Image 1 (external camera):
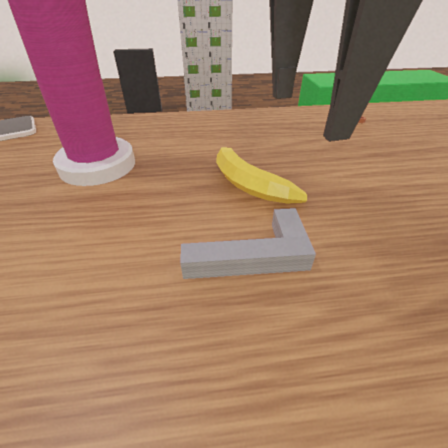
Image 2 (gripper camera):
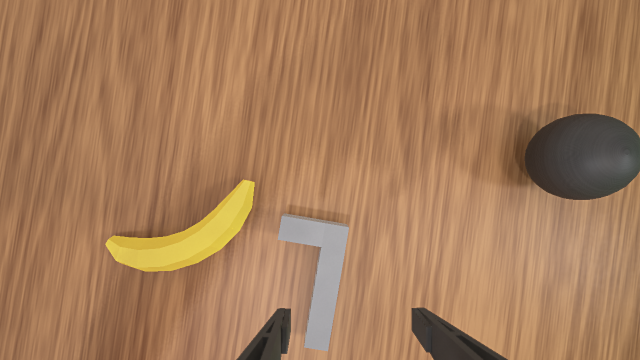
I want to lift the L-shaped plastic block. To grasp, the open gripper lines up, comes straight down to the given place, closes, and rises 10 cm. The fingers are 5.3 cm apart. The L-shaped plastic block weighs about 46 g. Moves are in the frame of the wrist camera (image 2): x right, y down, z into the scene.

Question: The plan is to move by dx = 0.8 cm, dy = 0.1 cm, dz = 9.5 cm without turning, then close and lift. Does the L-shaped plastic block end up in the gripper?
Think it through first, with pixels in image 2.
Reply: Open fingertips: (313, 259) and (380, 259)
Their height above the table: 2.7 cm
Way in: clear.
Between the pads: nothing. They close 0.8 cm short of it.
Answer: No.
